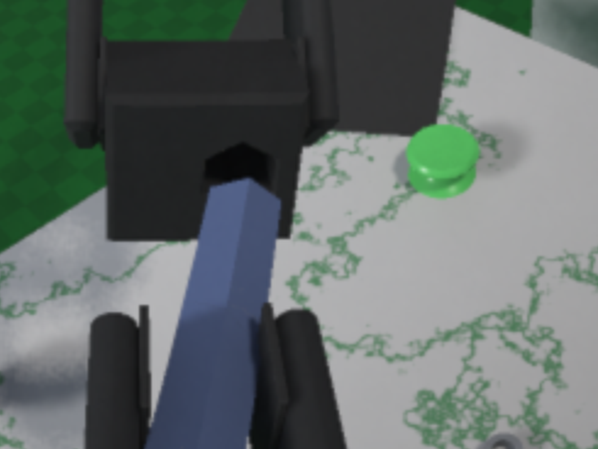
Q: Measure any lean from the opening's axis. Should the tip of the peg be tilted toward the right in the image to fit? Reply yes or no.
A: no

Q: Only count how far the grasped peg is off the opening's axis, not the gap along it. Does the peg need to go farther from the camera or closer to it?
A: Farther from the camera, by 2 mm.

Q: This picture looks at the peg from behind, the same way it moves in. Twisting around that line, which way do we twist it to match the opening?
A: Counterclockwise.
